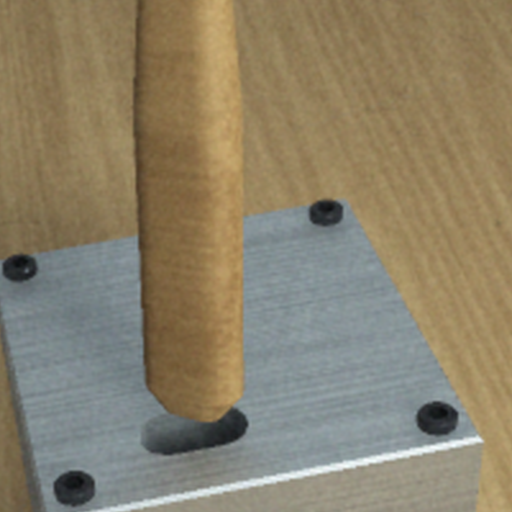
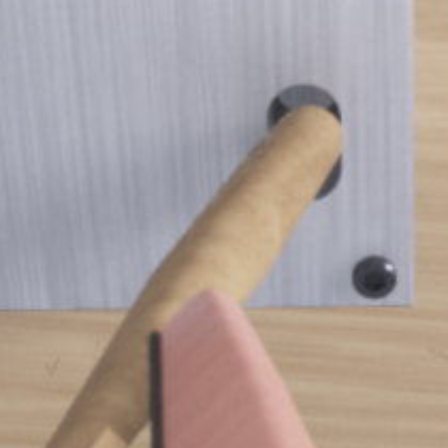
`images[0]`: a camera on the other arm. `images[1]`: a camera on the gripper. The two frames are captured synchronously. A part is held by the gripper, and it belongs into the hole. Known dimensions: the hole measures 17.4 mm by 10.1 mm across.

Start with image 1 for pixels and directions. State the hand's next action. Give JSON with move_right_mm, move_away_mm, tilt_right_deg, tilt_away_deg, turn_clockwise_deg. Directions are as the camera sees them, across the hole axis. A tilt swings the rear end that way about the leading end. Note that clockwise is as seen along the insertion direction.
{"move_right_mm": -0.5, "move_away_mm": -0.9, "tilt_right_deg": -2, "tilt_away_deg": -12, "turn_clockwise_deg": -43}
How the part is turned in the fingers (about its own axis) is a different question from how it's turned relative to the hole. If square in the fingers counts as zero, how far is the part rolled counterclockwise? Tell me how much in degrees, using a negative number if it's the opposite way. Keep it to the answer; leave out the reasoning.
-1
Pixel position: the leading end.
(194, 410)
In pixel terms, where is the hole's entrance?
(193, 429)
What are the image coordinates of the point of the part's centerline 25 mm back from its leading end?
(190, 256)
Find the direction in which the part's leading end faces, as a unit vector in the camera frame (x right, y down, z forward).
[0.04, 0.83, 0.56]
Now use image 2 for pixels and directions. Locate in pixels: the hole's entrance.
(304, 143)
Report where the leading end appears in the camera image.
(298, 148)
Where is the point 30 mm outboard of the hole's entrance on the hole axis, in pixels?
(301, 237)
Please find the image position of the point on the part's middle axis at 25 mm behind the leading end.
(253, 210)
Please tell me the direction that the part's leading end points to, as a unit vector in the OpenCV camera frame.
[0.32, -0.33, 0.89]
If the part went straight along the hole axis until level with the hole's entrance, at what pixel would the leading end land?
(298, 140)
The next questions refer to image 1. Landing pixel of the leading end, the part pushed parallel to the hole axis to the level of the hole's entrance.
(195, 425)
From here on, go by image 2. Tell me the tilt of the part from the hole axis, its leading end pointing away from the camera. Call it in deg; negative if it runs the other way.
4
